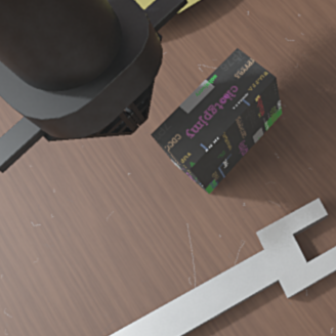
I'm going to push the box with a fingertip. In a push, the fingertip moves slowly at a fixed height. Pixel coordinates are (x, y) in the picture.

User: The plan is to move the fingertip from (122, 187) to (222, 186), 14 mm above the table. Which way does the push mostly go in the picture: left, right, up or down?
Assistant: right

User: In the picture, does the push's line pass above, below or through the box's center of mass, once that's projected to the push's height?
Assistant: Below it

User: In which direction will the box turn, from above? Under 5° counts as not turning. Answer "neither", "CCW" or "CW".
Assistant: CCW
